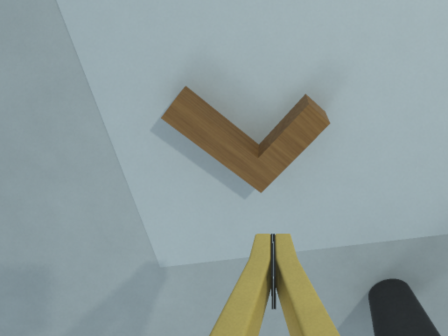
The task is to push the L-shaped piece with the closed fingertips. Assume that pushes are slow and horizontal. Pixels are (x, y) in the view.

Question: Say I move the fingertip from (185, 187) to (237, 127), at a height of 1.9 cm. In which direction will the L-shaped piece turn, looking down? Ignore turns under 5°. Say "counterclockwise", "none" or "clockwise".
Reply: clockwise
